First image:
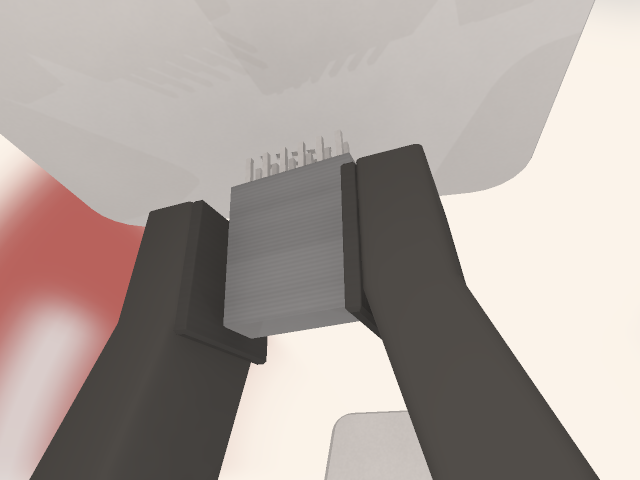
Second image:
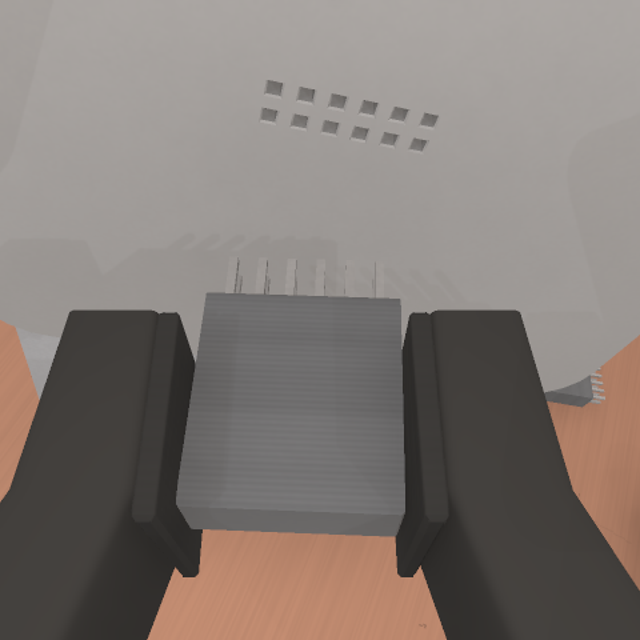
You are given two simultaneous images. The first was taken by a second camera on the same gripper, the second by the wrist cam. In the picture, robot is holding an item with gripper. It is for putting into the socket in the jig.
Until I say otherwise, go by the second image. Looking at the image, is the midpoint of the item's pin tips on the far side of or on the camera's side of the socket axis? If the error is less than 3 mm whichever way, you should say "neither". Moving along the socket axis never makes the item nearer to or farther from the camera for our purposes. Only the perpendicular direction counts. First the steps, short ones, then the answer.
The second image: leading end at (306, 270), socket at (349, 119)
The first image: leading end at (296, 151), socket at (305, 158)
Let g be the gap along the axis, d the offset away from the second image's camera, and s the offset to the right in the second image
s ≈ -4.8 mm
In the second image it looks 17.1 mm out along the axis: 0.64 g + 0.77 d + 0.04 s = 17.1
In the first image it looks -1.1 mm out along the axis: 0.79 g - 0.55 d + 0.25 s = -1.1
Solving: g = 10.0 mm, d = 14.2 mm
So: far side
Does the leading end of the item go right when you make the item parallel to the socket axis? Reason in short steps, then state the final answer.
Leading end at (306, 270)
30 mm back along its center line: (292, 504)
If it were straight, that would be at (300, 505)
The difference has a component of 7.9 px left
At about 9.82 px/mm, that's 7.9 / 9.82 = 0.8 mm
Its back end leans asin(0.8 / 30) = 2° that way, so its leading end points right
So: no
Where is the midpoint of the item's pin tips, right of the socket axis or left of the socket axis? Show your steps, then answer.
Leading end at (306, 270), socket at (349, 119)
Gap along the axis ≈ 10.0 mm
Pushed straight in, it lands at (308, 210)
Its miss has a component of 39.5 px left
Scale that way ≈ 8.28 px/mm
Offset = 39.5 / 8.28 = 4.8 mm
So: left
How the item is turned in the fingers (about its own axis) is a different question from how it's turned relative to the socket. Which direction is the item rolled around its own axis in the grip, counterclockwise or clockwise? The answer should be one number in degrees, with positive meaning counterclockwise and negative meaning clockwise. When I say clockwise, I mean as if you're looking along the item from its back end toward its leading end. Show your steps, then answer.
Across its leading end, its midline runs from (231, 268) to (382, 273)
Square in the fingers, that would run from (231, 268) to (382, 273)
So it's rolled about 0°
So: 0
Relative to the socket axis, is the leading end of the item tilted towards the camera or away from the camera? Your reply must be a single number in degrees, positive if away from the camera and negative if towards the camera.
0
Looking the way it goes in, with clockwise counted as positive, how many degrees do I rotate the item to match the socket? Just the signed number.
+13
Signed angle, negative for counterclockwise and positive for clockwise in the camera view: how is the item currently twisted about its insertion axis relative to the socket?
-13°
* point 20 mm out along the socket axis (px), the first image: (305, 238)
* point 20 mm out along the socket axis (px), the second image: (351, 261)
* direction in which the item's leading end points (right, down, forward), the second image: [0.04, -0.88, 0.47]
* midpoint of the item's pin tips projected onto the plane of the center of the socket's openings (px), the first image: (296, 110)
